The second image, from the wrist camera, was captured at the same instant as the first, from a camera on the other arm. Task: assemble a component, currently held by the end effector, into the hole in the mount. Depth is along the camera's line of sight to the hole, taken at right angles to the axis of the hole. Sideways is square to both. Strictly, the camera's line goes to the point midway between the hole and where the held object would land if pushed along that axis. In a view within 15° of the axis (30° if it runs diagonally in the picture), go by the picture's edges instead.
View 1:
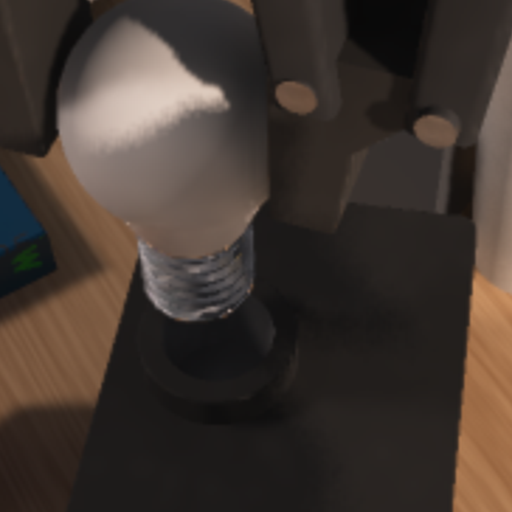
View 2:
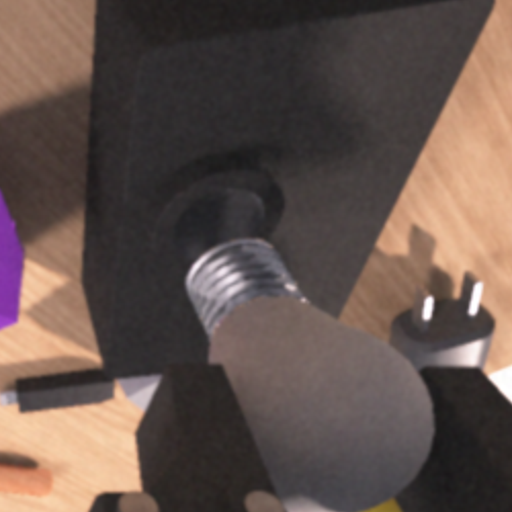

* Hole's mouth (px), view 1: x=217, y=332
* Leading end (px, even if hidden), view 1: x=200, y=279
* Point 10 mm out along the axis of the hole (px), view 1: x=213, y=297
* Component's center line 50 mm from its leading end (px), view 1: x=170, y=33
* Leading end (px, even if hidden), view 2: x=230, y=270
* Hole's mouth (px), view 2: x=217, y=226
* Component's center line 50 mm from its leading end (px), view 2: x=344, y=496
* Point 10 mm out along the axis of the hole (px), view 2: x=233, y=256
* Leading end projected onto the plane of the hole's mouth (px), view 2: x=208, y=227
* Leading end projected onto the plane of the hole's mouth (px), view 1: x=206, y=330

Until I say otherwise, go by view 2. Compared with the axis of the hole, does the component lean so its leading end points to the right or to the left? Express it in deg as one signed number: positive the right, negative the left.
0
